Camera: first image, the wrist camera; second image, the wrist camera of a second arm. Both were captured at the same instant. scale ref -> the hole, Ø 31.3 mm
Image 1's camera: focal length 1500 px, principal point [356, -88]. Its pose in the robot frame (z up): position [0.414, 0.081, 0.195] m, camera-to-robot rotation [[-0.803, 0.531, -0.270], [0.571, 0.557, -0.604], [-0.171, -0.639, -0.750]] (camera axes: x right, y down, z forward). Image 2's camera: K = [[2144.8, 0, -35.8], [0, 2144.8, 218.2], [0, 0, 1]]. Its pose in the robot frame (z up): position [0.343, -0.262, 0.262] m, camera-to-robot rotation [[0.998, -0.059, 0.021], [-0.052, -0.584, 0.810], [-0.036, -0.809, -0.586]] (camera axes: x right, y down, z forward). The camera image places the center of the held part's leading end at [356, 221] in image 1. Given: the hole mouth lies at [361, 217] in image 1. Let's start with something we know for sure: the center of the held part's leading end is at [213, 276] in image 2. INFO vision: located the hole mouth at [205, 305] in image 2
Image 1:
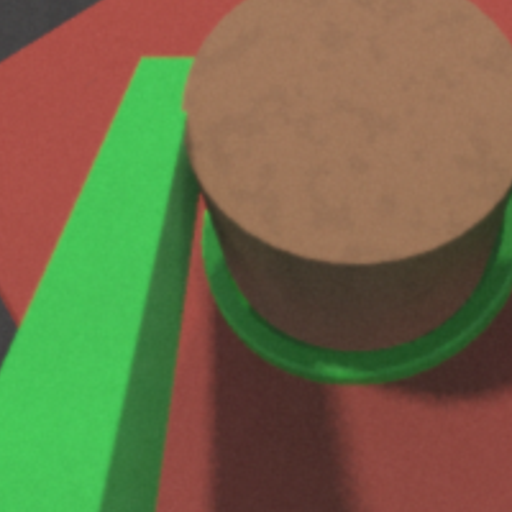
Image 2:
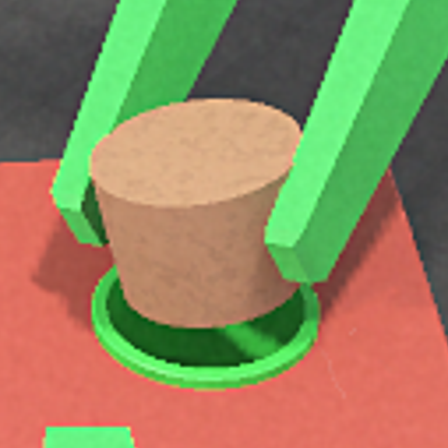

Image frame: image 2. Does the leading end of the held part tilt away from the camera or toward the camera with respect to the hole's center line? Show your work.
Leading end at [213, 276]
20 mm back along its center line: [197, 166]
If it were straight, that would be at [217, 172]
The difference has a component of 6.1 px away from the camera
At about 3.72 px/mm, that's 6.1 / 3.72 = 1.6 mm
Its top leans asin(1.6 / 20) = 5° that way, so its leading end points toward the camera
Answer: Toward
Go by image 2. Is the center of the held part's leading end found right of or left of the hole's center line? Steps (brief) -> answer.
Leading end at [213, 276], hole at [205, 305]
Gap along the axis ≈ 3.9 mm
Pushed straight in, it lands at [212, 295]
Its miss has a component of 6.4 px right
Scale that way ≈ 6.36 px/mm
Offset = 6.4 / 6.36 = 1.0 mm
Answer: Right
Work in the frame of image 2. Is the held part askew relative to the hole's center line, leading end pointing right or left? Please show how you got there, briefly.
Leading end at [213, 276]
20 mm back along its center line: [197, 166]
If it were straight, that would be at [217, 172]
The difference has a component of 19.7 px left
At about 6.6 px/mm, that's 19.7 / 6.6 = 3.0 mm
Its top leans asin(3.0 / 20) = 9° that way, so its leading end points right
Answer: Right
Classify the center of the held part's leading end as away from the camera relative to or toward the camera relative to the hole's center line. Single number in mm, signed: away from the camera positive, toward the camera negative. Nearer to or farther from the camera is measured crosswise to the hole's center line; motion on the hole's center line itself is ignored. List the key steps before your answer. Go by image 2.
Image 2: leading end at [213, 276], hole at [205, 305]
Image 1: leading end at [356, 221], hole at [361, 217]
Let g be the gap along the axis, d the offset away from image 2's camera, and s the offset to the right in image 2
s ≈ 1.0 mm
In image 2 it looks 4.5 mm out along the axis: 0.79 g + 0.62 d = 4.5
In image 1 it looks -0.2 mm out along the axis: 0.51 g - 0.85 d - 0.13 s = -0.2
Solving: g = 3.8 mm, d = 2.4 mm
Answer: 2.4
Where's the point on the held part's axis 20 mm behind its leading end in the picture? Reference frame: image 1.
[356, 119]
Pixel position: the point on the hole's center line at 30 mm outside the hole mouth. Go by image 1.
[307, 61]
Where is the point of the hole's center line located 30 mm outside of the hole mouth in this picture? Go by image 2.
[211, 147]
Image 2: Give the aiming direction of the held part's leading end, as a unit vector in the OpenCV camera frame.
[0.17, 0.85, 0.49]
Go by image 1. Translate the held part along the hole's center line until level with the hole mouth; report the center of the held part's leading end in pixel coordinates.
[362, 239]
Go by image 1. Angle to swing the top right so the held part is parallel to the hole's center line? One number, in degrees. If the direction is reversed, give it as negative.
-9
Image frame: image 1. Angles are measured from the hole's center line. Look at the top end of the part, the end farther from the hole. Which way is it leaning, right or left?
Right
